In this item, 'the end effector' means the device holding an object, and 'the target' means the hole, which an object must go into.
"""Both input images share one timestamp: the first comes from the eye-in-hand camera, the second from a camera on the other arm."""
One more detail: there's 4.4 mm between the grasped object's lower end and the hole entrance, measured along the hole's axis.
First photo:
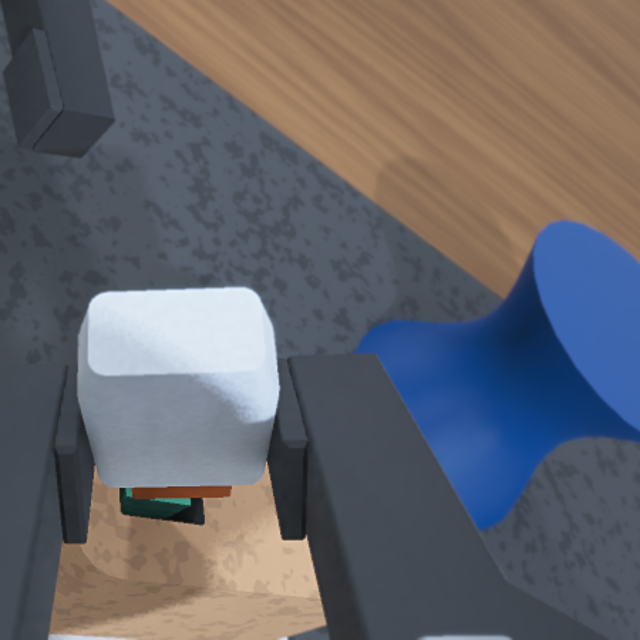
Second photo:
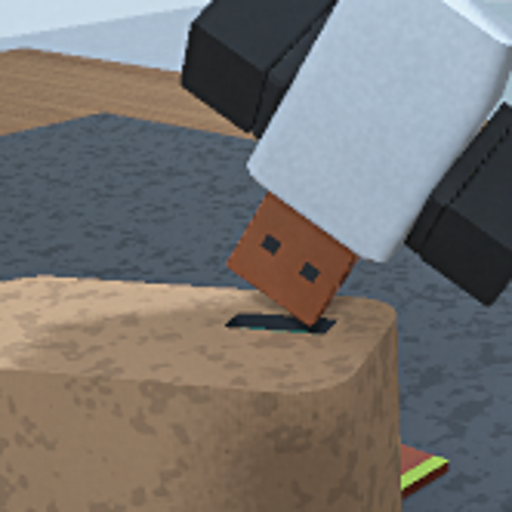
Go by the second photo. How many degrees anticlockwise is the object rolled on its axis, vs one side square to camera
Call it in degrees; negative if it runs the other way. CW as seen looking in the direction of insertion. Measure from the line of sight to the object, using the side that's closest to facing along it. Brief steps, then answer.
Across its tip, its midline runs from (232, 260) to (316, 321)
Square to the camera, that would run from (229, 263) to (319, 318)
So it's rolled about 9° clockwise
Final answer: -9

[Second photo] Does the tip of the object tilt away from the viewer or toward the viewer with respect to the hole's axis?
Away

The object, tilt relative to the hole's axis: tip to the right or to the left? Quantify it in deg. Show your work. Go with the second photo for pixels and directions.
Tip at (274, 290)
30 mm back along its center line: (408, 72)
If it were straight, that would be at (255, 21)
The difference has a component of 147.1 px to the right
At about 9.6 px/mm, that's 147.1 / 9.6 = 15.3 mm
Its rear end leans asin(15.3 / 30) = 31° that way, so its tip points to the left
Final answer: Left, 31 degrees

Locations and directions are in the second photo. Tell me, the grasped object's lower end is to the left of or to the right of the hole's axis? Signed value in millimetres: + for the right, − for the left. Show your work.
Tip at (274, 290), hole at (280, 323)
Gap along the axis ≈ 4.4 mm
Pushed straight in, it lands at (276, 326)
Its miss has a component of 4.3 px to the left
Scale that way ≈ 8.63 px/mm
Offset = 4.3 / 8.63 = 0.5 mm
Final answer: -0.5

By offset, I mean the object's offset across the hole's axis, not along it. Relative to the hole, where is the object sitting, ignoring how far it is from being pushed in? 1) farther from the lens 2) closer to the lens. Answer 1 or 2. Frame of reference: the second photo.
2

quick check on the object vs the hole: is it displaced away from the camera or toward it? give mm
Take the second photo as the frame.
toward the camera, 1.0 mm

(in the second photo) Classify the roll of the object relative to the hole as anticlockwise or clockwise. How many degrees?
Clockwise, 2 degrees

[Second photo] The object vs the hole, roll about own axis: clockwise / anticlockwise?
Clockwise
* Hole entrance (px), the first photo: (162, 500)
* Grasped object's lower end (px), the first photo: (181, 481)
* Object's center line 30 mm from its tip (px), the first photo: (176, 375)
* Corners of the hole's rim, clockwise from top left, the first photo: (118, 474), (201, 487), (205, 525), (120, 514)
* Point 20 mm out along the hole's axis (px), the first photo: (257, 446)
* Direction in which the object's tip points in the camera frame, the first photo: [0.08, 0.55, 0.83]
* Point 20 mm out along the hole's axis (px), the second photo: (269, 153)
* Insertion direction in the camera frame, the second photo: [0.03, 0.91, 0.41]
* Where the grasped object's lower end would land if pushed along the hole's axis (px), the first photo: (162, 491)
